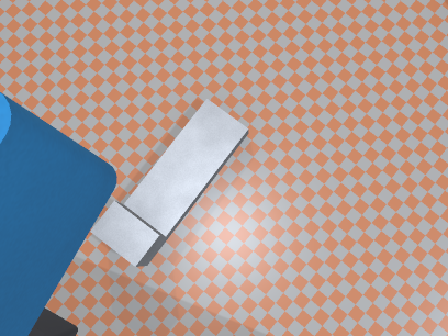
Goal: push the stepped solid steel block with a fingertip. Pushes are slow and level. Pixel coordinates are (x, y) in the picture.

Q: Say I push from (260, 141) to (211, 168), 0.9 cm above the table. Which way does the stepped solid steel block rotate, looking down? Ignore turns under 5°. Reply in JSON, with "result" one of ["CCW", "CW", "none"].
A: {"result": "CCW"}
